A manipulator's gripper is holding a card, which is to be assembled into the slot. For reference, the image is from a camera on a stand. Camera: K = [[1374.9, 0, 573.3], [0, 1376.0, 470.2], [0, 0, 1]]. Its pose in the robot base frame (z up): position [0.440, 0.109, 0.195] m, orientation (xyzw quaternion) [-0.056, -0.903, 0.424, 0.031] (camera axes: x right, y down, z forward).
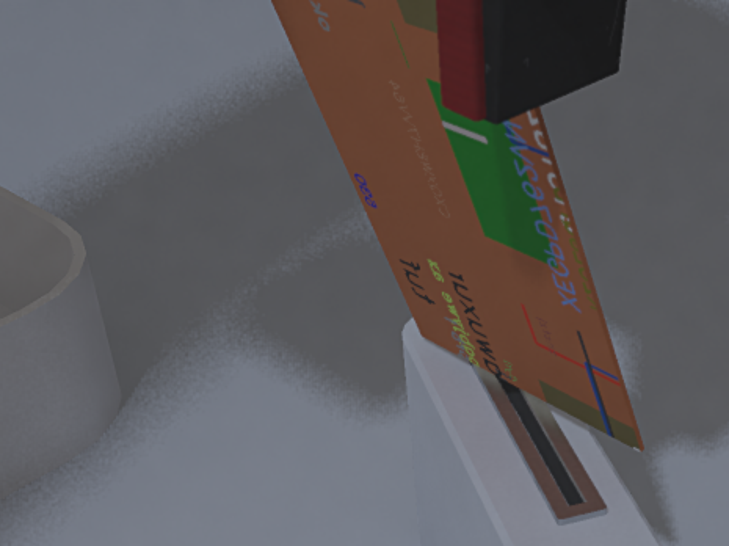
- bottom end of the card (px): [526, 389]
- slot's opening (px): [519, 402]
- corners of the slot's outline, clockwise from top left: [465, 319], [478, 316], [584, 501], [569, 504]
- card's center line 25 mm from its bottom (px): [484, 281]
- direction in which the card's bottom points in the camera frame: [0.24, 0.64, 0.73]
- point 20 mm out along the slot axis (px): [517, 303]
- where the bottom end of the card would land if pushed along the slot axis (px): [526, 399]

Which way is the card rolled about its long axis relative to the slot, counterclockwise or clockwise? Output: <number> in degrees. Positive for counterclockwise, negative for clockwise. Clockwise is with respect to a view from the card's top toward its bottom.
26

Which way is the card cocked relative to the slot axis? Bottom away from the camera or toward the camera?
away

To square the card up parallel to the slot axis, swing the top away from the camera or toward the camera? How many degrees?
9 degrees away

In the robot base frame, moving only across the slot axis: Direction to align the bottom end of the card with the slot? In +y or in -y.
+y

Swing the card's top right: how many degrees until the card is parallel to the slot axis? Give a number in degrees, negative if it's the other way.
15

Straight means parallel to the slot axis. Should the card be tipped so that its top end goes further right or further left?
right

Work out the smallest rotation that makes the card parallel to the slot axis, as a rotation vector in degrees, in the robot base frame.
[7, -15, 0]

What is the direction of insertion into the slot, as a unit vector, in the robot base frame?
[0.00, 0.00, -1.00]

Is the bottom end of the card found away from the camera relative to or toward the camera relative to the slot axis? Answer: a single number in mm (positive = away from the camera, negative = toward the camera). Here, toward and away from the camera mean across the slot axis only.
1.0

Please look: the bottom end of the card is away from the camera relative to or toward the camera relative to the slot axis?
away
